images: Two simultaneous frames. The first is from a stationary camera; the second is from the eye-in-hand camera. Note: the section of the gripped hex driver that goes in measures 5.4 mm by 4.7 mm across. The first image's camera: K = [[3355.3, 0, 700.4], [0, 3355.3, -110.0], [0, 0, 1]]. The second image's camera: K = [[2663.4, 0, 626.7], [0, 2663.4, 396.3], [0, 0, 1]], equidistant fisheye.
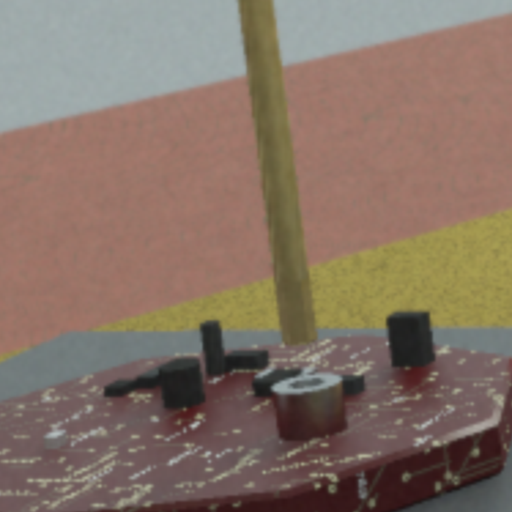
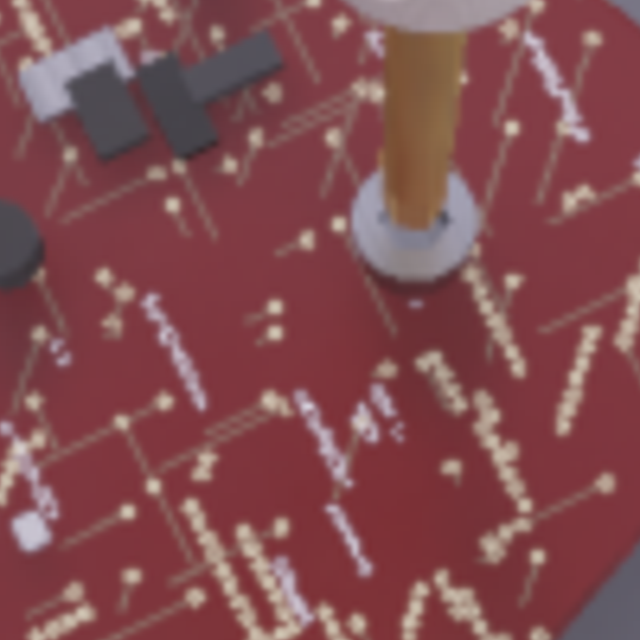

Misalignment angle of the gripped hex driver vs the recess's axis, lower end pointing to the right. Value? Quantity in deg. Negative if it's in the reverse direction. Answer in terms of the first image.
0

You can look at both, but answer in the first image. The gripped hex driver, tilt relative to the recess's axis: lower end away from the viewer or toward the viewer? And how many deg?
0 deg

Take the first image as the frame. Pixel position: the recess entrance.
(306, 383)

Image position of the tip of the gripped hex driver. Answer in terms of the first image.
(300, 342)

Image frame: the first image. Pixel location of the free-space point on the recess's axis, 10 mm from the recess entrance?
(298, 319)

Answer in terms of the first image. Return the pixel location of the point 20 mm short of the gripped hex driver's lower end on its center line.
(283, 214)

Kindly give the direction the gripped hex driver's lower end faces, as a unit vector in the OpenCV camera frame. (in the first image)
[0.12, 0.99, 0.10]

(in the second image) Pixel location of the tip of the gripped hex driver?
(413, 202)

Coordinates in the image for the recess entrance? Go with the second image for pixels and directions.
(414, 219)

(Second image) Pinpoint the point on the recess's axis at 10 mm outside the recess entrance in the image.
(416, 191)

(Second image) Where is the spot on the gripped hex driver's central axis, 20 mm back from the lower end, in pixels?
(418, 141)

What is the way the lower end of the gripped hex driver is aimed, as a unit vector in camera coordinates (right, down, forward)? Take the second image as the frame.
[-0.09, 0.16, 0.98]

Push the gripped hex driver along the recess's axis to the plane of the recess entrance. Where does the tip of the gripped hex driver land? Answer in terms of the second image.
(412, 220)

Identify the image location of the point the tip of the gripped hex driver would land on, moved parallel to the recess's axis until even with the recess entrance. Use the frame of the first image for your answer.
(305, 383)

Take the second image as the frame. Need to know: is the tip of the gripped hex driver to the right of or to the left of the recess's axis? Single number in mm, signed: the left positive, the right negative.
0
